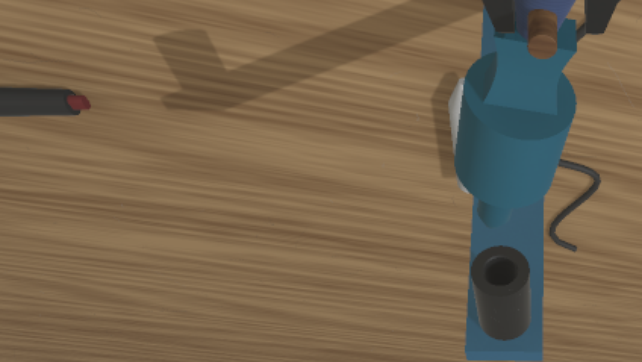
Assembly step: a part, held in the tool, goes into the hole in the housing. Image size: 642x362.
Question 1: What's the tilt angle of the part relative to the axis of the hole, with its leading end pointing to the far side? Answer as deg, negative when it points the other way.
+1
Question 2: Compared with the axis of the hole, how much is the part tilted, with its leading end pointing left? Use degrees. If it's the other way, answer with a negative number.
+11
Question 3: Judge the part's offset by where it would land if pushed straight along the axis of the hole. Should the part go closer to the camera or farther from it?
Closer
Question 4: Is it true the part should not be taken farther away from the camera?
Yes
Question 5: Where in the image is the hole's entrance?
(500, 270)
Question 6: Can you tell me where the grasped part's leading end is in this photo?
(491, 222)
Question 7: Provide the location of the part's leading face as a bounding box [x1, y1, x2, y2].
[484, 215, 499, 228]
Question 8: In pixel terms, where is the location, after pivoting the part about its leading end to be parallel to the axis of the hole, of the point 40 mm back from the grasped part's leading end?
(473, 54)
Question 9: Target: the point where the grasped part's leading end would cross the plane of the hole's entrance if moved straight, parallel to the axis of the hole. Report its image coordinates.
(495, 254)
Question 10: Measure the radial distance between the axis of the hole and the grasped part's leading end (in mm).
4 mm
